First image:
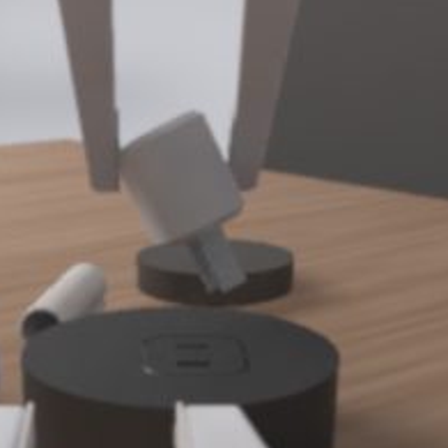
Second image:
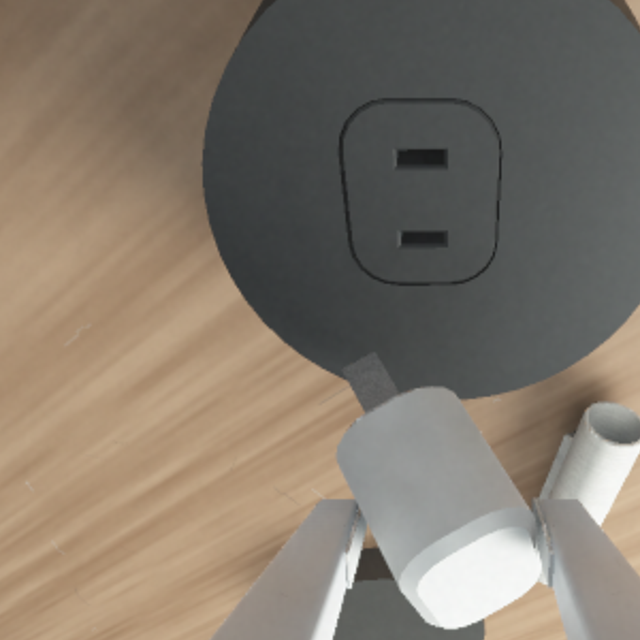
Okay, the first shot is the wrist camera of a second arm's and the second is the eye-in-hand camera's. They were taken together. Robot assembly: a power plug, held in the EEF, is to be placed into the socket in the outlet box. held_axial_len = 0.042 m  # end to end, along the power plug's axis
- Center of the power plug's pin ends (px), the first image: (227, 287)
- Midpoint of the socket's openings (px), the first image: (193, 354)
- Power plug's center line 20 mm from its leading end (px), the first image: (193, 215)
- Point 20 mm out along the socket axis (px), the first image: (195, 268)
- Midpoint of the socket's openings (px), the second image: (421, 200)
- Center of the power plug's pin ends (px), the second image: (370, 383)
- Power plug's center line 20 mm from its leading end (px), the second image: (418, 468)
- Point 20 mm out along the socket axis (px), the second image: (418, 273)
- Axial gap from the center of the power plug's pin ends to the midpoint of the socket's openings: 8 mm
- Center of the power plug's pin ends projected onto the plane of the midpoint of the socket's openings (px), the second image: (373, 354)
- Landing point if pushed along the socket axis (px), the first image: (226, 317)
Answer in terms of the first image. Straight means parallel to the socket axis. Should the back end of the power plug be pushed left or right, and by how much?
Right, 27°
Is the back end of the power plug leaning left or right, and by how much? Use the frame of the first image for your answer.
Left, 27°
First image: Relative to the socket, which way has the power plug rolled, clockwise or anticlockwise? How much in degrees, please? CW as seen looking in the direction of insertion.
15° anticlockwise
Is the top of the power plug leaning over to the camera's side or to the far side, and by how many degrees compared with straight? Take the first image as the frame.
To the far side, 7 degrees.
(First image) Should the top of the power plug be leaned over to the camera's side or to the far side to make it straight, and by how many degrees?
To the camera's side, 7 degrees.
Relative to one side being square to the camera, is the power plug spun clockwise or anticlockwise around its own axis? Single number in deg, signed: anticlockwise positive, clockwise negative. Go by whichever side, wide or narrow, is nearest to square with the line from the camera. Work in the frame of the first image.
15
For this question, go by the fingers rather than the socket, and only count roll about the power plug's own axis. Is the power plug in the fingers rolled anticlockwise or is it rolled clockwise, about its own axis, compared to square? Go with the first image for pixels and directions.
Anticlockwise
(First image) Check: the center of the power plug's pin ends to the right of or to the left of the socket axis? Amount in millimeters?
8 mm right
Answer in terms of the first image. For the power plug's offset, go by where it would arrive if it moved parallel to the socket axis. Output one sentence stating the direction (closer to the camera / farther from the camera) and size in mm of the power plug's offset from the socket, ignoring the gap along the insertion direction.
The power plug is 30 mm farther from the camera.
